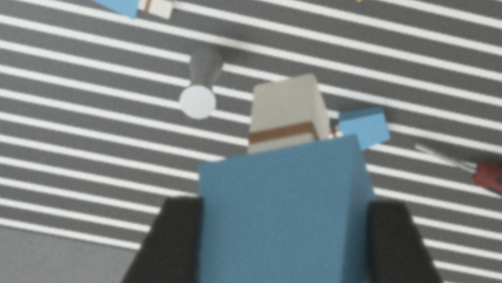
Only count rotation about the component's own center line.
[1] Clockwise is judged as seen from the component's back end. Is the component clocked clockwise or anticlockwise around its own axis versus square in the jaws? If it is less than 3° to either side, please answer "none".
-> Anticlockwise

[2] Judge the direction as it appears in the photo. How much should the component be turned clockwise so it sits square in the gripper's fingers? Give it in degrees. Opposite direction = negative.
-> 18
